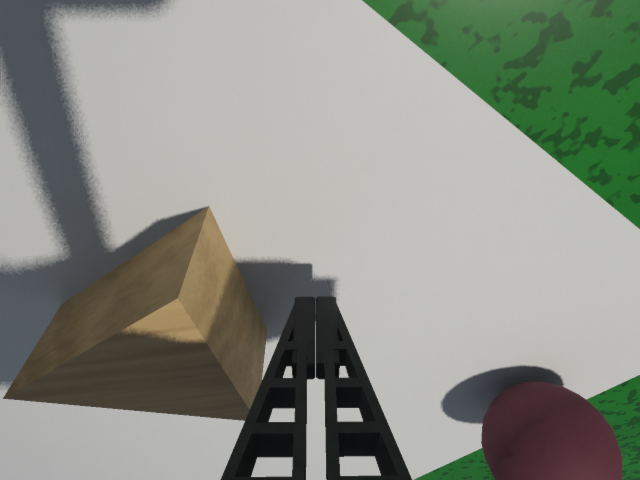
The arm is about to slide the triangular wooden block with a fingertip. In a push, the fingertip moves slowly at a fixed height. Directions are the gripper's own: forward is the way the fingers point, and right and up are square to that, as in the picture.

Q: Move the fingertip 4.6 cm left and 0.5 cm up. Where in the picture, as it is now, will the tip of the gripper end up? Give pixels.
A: [178, 295]

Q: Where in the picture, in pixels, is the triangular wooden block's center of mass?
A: [164, 328]

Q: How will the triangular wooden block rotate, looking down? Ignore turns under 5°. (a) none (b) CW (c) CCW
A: c

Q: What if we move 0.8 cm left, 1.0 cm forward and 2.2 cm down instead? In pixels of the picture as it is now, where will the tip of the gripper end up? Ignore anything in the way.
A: [294, 322]

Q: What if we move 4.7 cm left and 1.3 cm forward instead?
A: [185, 278]

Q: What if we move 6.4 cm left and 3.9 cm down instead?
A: [156, 368]

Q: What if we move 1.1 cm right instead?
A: [346, 303]

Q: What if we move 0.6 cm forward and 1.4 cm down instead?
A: [315, 315]

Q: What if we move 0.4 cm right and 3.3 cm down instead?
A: [325, 359]
